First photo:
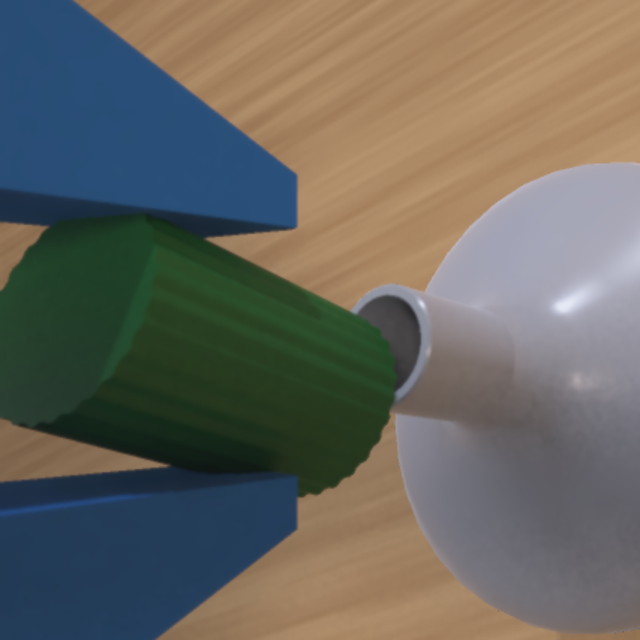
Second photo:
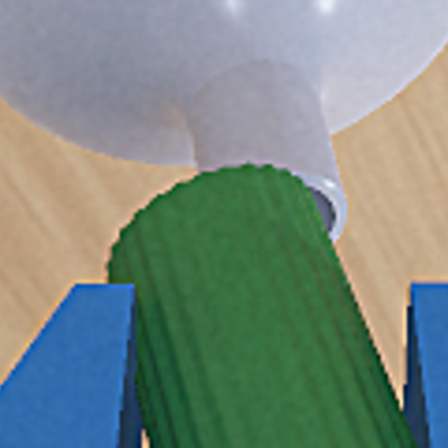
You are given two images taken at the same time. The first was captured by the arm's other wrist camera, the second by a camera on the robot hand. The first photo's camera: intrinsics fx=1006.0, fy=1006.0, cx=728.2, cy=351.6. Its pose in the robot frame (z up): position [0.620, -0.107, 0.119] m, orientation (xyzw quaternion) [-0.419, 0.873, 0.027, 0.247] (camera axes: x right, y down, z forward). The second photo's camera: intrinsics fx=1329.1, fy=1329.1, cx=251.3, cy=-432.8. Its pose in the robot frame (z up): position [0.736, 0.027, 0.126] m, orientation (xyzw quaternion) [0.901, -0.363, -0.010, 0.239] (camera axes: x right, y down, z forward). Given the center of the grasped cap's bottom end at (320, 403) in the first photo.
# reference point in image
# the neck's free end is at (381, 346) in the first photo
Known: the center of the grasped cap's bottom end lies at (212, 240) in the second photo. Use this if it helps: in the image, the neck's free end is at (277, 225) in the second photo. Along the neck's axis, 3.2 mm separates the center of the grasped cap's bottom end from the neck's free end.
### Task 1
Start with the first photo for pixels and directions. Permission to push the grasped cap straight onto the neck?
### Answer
No. Swing the grasped cap's rear end 10.0 degrees toward the bottom of the picture, pivoting on its leading end. Move the grasped cap 6.4 mm toward the top of the picture and 2.9 mm toward the viewer. Then guide it straight on.
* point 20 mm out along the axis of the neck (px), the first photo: (191, 305)
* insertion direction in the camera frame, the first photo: [0.45, 0.16, 0.88]
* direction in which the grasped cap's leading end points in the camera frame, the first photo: [0.39, 0.32, 0.86]
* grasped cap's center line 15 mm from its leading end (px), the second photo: (272, 421)
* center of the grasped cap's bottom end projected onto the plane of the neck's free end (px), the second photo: (207, 207)
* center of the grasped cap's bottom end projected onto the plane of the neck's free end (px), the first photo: (346, 407)
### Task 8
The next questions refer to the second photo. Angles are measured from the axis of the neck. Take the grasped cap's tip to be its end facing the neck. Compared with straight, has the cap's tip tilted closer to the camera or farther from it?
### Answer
Closer to the camera.
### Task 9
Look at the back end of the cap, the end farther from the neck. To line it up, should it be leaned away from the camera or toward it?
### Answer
Toward it
